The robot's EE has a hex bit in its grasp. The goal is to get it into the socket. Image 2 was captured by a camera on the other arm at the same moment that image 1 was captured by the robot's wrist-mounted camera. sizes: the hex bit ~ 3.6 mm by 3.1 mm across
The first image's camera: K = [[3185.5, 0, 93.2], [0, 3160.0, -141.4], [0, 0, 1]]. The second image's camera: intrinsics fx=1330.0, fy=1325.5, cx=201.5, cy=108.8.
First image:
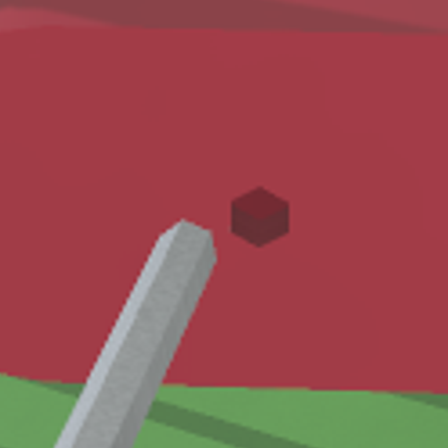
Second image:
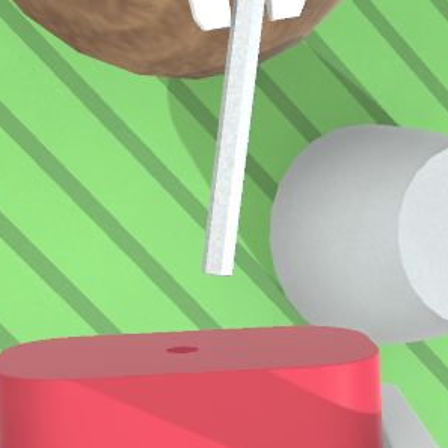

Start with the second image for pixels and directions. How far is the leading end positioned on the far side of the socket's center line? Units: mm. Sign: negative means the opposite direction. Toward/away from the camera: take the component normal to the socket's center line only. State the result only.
-2
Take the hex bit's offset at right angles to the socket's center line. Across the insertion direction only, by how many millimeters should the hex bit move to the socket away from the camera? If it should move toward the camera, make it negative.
+2 mm
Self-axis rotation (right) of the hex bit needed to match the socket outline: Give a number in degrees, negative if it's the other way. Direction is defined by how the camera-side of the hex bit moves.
-11
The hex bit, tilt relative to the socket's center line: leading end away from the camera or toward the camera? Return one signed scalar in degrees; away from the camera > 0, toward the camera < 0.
-1
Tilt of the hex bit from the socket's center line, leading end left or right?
left
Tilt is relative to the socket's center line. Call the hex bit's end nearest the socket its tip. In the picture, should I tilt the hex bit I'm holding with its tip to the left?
No
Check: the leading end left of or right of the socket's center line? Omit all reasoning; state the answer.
right
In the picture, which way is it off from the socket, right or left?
right
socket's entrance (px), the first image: x=259, y=217
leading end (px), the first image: x=188, y=246
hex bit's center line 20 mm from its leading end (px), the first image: x=116, y=398
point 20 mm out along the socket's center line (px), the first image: x=255, y=361
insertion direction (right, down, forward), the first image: [0.06, -0.29, 0.95]
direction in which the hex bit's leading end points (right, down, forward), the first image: [0.22, -0.29, 0.93]
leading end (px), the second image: x=216, y=274
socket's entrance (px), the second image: x=182, y=349
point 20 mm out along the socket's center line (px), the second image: x=175, y=174
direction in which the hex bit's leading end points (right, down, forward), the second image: [-0.12, 0.99, 0.00]
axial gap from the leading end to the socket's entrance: 9 mm
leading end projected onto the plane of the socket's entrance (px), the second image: x=219, y=351
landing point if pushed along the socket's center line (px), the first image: x=193, y=189
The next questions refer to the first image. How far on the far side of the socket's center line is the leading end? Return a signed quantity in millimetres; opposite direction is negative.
-2
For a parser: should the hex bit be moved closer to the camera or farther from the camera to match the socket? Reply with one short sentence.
It should be moved farther from the camera.
